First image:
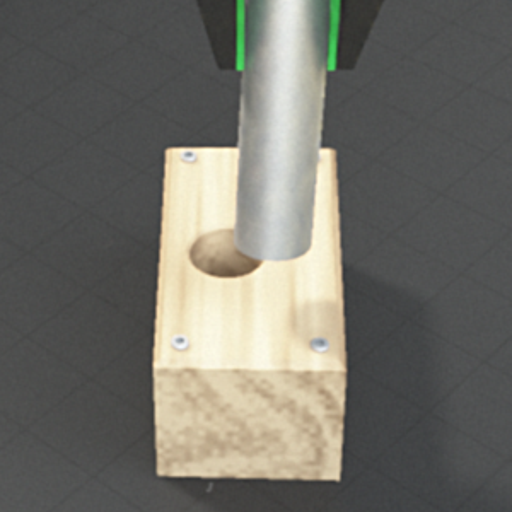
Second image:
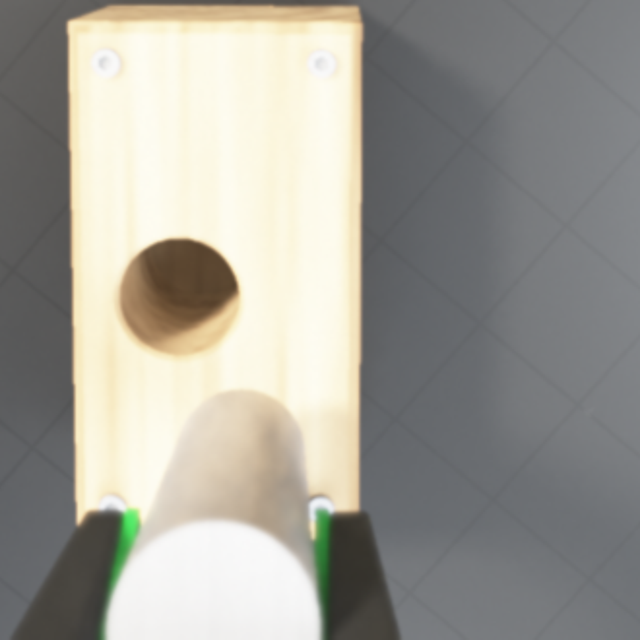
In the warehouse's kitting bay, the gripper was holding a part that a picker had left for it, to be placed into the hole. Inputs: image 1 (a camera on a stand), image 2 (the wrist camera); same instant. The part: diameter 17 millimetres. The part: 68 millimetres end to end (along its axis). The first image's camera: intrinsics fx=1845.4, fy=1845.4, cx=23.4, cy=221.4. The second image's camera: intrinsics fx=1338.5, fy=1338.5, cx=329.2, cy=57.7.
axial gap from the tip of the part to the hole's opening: 17.1 mm
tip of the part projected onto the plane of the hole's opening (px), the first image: (271, 299)
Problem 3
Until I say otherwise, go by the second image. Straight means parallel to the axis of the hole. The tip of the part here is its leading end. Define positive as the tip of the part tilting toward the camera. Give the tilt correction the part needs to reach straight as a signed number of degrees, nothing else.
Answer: 11.1
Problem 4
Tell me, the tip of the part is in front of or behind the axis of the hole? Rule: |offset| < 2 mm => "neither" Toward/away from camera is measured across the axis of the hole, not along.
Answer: behind
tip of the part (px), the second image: (240, 454)
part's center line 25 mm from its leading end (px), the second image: (233, 500)
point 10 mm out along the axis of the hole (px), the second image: (170, 319)
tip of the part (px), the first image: (272, 241)
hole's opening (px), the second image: (179, 298)
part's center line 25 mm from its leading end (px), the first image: (279, 138)
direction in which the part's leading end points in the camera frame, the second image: [-0.03, 0.09, 1.00]
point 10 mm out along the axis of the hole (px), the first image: (227, 217)
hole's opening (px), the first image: (227, 251)
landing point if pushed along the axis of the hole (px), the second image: (249, 406)
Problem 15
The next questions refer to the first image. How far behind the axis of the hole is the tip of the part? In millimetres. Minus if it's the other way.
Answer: -15.9
